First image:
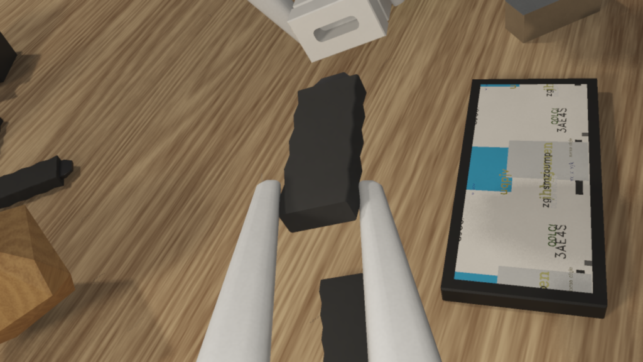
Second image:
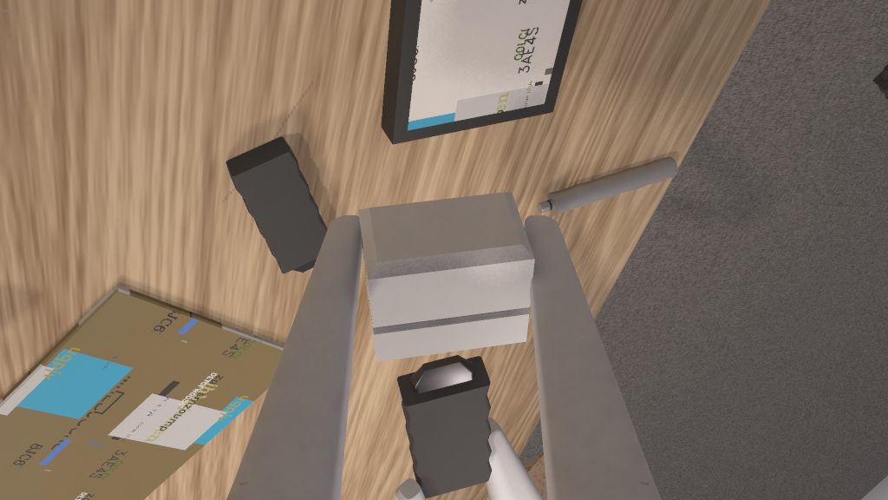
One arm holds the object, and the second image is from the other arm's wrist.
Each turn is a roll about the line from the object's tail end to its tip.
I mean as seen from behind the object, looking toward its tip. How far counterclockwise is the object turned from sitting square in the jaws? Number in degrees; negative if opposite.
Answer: 23

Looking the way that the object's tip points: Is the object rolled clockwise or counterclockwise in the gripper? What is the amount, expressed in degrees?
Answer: Counterclockwise, 23°
